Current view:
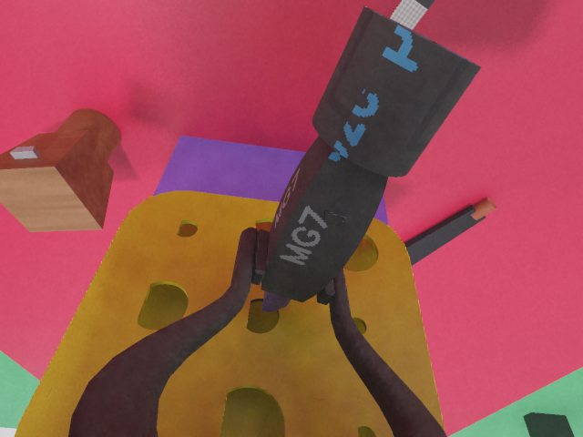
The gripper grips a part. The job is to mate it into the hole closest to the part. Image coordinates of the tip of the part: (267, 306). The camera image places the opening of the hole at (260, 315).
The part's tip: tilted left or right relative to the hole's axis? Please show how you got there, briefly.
Tip at (267, 306)
50 mm back along its center line: (367, 129)
If it were straight, that would be at (290, 140)
The difference has a component of 81.6 px right
At about 6.22 px/mm, that's 81.6 / 6.22 = 13.1 mm
Its rear end leans asin(13.1 / 50) = 15° that way, so its tip points left
So: left
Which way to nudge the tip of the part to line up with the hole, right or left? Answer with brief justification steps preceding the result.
Tip at (267, 306), hole at (260, 315)
Gap along the axis ≈ 1.8 mm
Pushed straight in, it lands at (266, 309)
Its miss has a component of 5.5 px right
Scale that way ≈ 3.97 px/mm
Offset = 5.5 / 3.97 = 1.4 mm
So: left
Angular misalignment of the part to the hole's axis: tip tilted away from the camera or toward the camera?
toward
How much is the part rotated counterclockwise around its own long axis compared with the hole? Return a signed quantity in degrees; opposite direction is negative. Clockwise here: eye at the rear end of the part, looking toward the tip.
-2
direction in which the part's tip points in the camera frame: [-0.39, 0.75, 0.54]
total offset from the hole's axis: 2.3 mm
